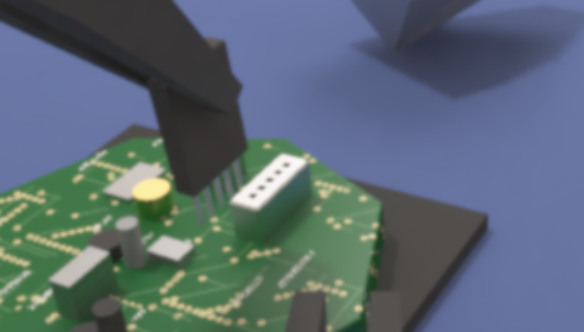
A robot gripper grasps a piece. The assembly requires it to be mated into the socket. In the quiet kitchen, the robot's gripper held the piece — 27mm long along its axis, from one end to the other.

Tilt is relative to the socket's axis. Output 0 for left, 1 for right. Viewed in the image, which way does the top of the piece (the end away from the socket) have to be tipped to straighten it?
1
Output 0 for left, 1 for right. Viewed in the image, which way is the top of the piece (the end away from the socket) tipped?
0
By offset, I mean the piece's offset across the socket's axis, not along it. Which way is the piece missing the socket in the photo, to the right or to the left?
It's missing it to the left.
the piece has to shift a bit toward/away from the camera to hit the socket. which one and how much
away, 11.2 mm
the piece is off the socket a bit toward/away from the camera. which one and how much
toward, 11.2 mm
